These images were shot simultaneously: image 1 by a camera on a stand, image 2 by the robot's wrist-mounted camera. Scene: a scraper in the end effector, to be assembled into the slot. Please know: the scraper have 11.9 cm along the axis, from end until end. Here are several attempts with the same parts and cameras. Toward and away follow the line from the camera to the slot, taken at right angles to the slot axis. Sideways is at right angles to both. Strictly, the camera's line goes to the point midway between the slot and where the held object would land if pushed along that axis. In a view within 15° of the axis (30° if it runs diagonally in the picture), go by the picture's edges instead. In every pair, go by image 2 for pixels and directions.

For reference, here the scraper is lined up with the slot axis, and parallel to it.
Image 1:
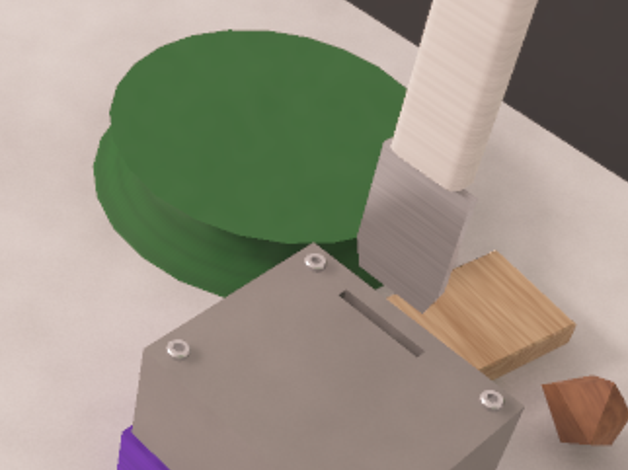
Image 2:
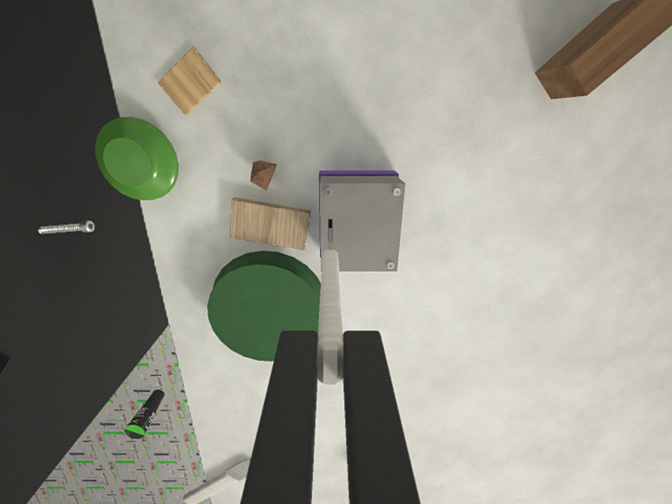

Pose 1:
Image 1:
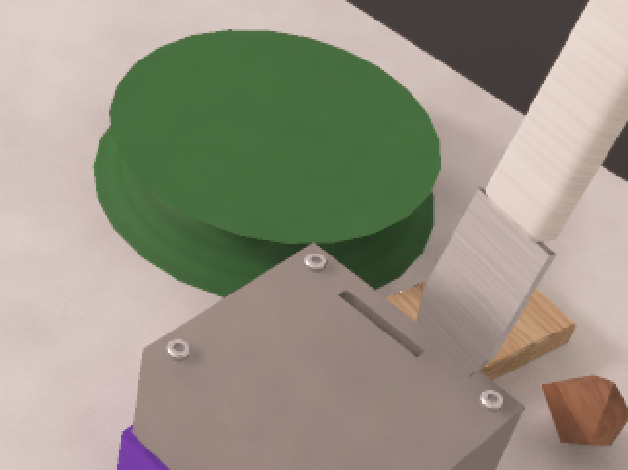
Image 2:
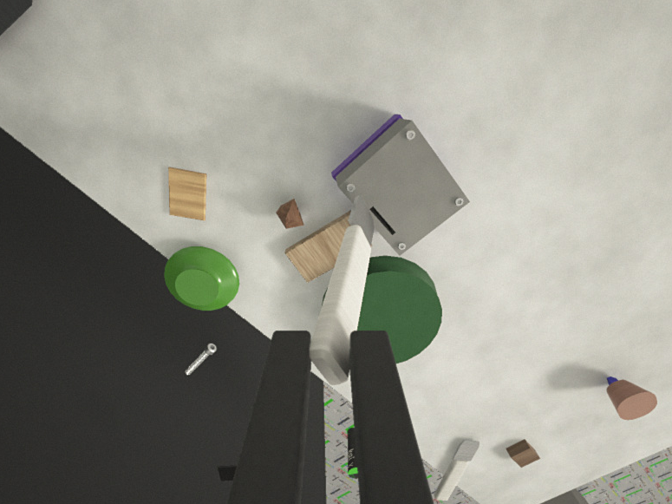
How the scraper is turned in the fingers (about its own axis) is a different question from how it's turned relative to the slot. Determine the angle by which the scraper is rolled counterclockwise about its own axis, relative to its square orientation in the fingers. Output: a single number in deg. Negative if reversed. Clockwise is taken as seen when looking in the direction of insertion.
27

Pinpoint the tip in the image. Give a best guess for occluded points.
(366, 207)

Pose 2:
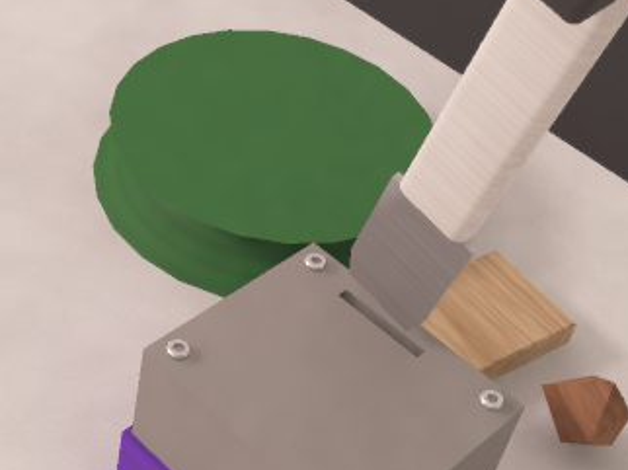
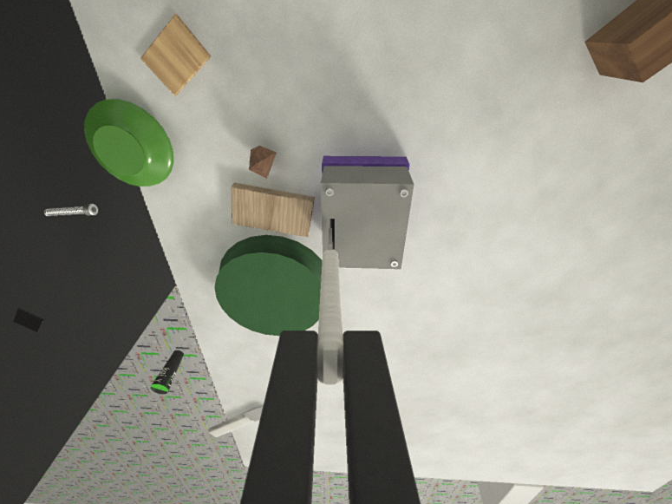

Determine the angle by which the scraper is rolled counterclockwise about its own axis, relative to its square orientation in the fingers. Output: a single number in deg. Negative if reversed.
0

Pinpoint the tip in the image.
(330, 241)

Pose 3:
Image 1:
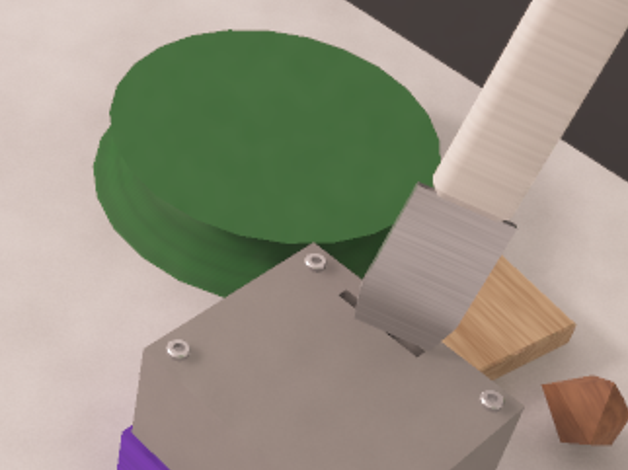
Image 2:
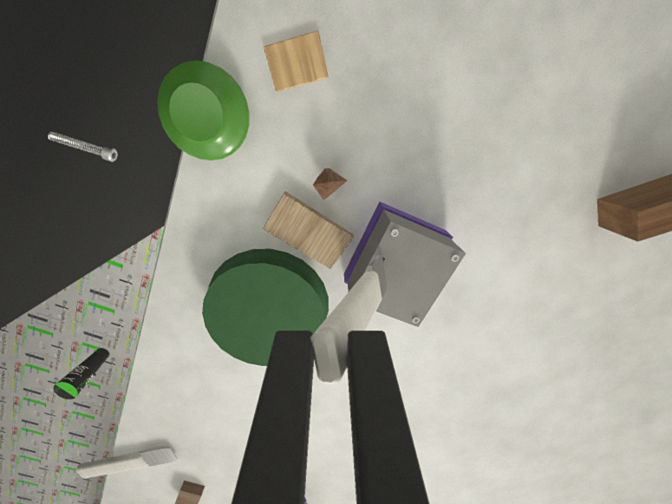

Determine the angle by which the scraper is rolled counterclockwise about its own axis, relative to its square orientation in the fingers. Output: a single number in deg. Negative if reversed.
11

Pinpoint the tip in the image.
(383, 270)

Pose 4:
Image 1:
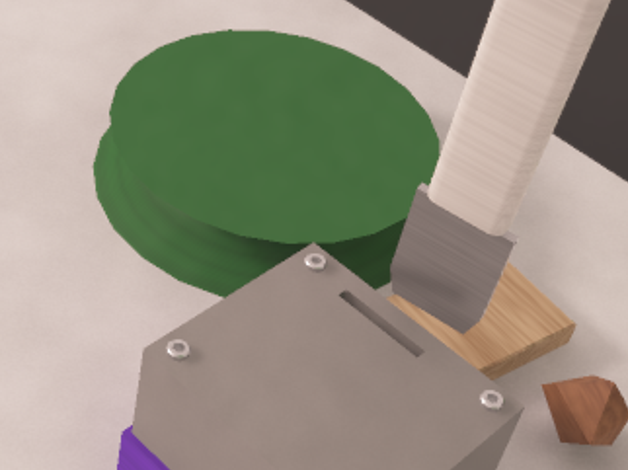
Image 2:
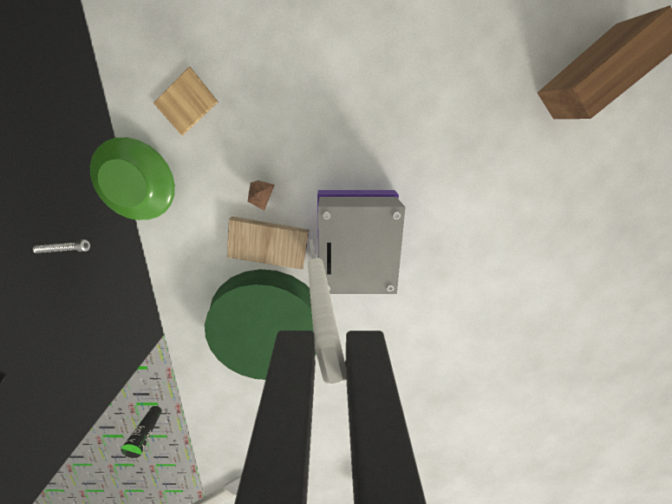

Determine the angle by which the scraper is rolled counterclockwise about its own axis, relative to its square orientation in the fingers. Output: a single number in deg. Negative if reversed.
12

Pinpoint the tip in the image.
(314, 252)
